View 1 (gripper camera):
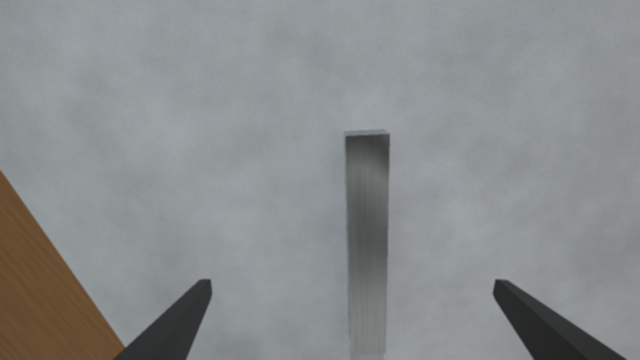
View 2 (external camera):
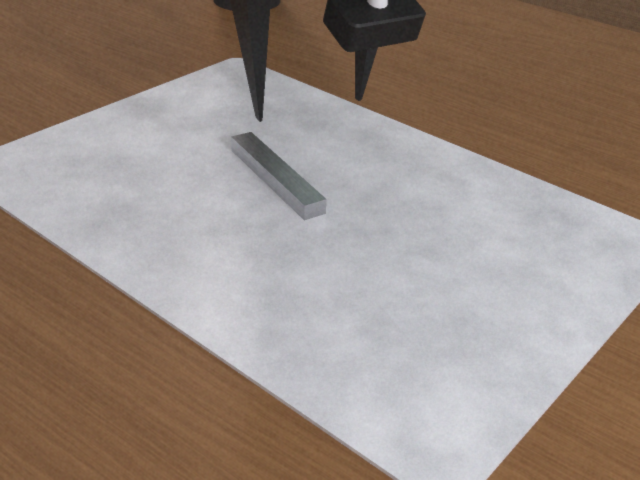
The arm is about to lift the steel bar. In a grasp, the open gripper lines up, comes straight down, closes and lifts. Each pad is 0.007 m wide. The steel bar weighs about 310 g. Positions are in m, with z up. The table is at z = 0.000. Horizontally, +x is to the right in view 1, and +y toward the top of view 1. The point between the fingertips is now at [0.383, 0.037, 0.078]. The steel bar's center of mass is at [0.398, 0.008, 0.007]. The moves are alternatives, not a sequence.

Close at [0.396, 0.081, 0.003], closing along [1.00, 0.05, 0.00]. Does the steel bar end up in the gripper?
No.

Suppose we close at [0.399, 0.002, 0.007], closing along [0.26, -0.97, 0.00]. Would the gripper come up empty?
Yes.

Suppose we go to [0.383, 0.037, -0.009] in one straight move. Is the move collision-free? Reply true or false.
false

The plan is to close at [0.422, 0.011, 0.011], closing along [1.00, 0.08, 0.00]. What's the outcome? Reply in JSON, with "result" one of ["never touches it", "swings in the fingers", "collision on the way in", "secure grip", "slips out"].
{"result": "secure grip"}

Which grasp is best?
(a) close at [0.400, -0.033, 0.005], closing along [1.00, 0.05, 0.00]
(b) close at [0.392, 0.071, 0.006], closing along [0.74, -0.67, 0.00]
(a)

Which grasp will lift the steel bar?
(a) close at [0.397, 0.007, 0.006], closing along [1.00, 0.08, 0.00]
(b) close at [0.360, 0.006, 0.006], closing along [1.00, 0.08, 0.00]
(a)

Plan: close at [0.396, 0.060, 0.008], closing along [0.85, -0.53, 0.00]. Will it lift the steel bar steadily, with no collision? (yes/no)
no

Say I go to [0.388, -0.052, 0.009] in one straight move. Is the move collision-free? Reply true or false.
true
